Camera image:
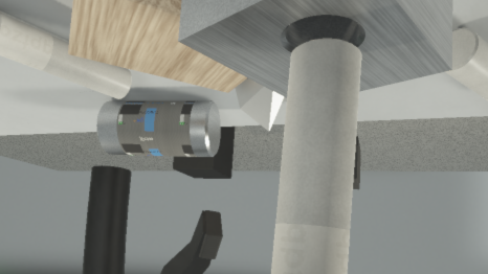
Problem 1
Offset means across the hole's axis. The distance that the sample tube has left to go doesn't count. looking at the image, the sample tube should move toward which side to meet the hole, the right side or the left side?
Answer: the left side
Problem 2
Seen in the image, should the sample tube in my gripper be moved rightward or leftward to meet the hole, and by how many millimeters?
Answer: Leftward, 2 mm
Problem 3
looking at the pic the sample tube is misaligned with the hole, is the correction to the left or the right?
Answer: to the left
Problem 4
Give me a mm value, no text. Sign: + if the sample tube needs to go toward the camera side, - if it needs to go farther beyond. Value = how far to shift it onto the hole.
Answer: 3
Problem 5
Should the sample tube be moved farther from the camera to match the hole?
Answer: No
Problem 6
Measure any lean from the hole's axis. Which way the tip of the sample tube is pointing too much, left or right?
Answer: It points too much to the right.
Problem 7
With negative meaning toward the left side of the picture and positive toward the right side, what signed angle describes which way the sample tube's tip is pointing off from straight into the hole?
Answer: +2.0°
